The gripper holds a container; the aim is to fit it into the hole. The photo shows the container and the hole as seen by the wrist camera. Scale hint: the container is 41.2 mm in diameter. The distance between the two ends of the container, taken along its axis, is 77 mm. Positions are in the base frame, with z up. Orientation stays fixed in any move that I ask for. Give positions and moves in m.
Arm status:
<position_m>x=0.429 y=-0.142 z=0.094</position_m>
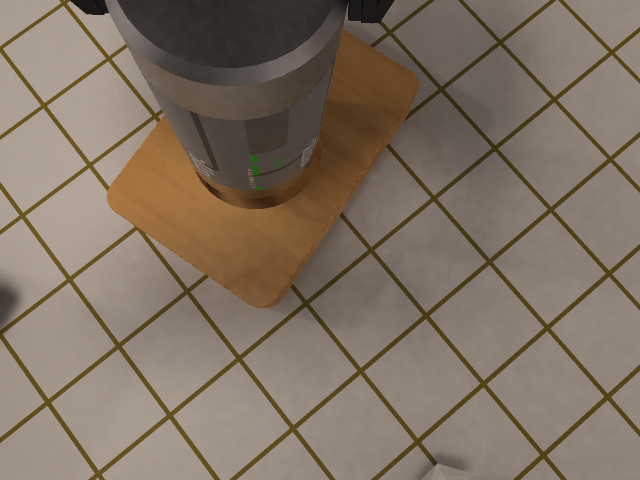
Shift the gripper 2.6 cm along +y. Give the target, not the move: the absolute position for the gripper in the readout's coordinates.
x=0.429 y=-0.116 z=0.094
